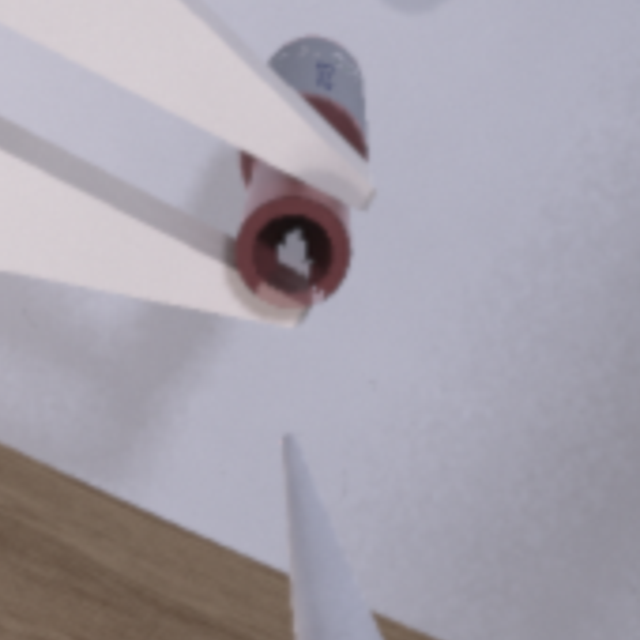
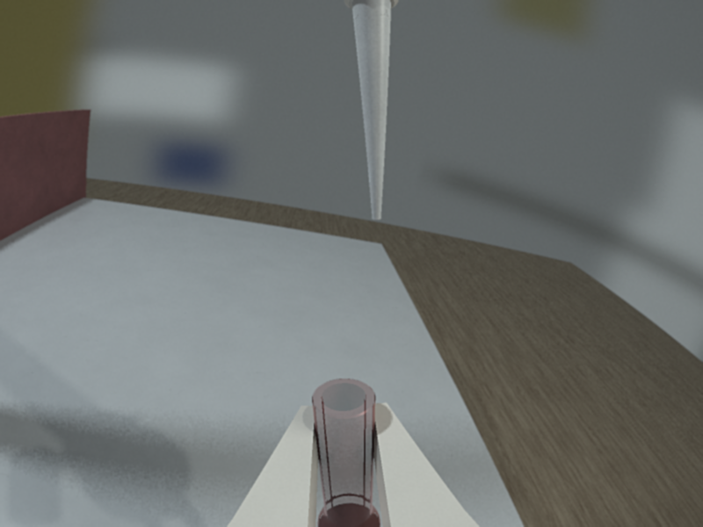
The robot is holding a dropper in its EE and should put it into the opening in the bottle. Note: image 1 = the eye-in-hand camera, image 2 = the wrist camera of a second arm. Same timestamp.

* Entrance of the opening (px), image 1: x=292, y=253
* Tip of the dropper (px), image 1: x=289, y=440
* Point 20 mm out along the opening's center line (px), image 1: x=288, y=293
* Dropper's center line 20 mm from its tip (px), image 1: x=308, y=522
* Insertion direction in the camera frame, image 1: [-0.09, -0.29, 0.95]
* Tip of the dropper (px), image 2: x=376, y=219
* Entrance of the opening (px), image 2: x=343, y=396
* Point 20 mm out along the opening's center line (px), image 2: x=341, y=332
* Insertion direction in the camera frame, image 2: [0.02, 0.94, 0.33]
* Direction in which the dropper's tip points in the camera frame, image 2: [0.02, 0.98, 0.18]
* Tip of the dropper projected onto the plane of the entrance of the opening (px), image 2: x=374, y=382
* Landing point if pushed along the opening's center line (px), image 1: x=298, y=323
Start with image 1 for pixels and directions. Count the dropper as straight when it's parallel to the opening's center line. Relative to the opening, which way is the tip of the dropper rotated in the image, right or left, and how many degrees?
Left, 8 degrees
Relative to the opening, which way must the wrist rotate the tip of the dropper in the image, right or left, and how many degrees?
Right, 8 degrees
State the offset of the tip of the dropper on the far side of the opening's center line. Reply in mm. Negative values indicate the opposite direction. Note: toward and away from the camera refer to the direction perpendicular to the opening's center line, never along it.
10.5
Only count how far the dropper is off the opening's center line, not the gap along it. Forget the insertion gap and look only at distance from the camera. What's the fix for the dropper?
Move it toward the camera.
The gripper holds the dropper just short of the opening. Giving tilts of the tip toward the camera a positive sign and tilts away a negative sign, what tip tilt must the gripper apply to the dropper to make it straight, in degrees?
-4°
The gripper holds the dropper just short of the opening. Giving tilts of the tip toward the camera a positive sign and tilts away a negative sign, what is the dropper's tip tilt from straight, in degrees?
+4°
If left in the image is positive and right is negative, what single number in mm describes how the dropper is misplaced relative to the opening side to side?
-1.8 mm
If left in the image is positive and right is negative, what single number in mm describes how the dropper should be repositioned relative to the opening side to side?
+1.8 mm
